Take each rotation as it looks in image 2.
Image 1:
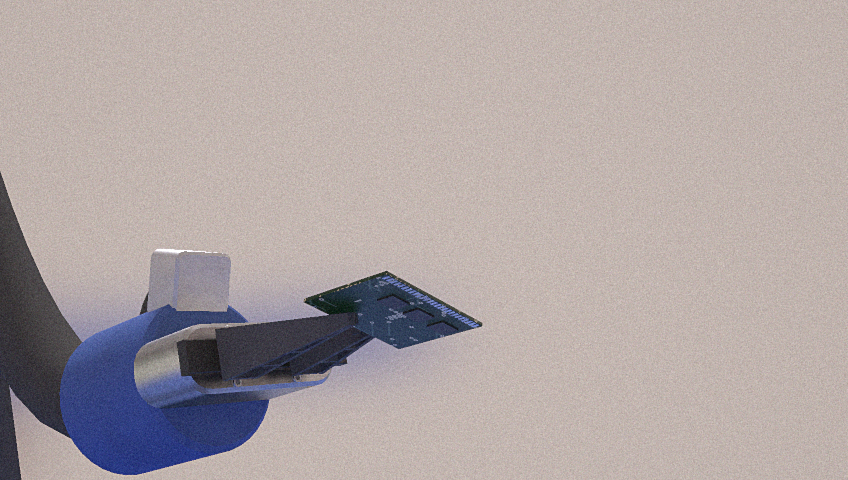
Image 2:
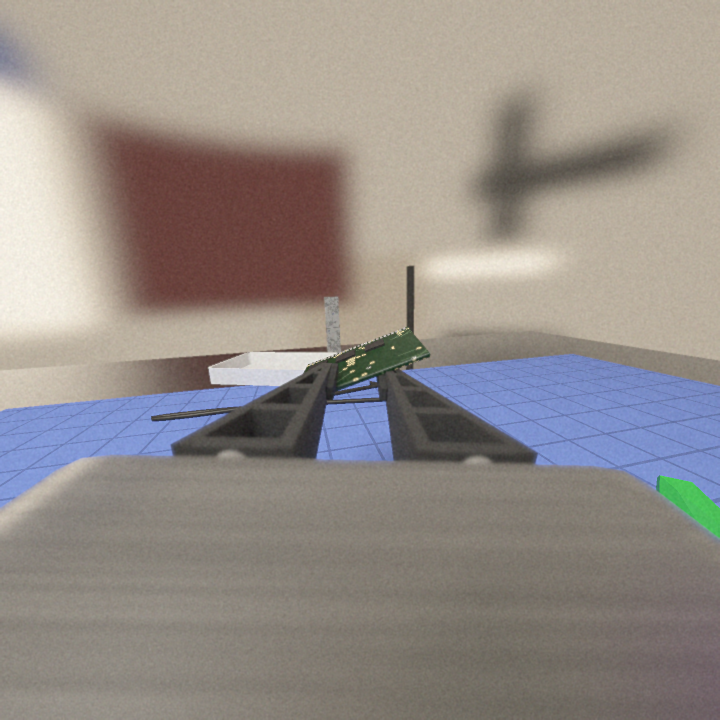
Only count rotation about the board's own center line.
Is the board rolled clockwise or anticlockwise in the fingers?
Anticlockwise

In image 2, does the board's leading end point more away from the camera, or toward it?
Away

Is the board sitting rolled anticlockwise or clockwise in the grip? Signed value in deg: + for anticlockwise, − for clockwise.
23.0
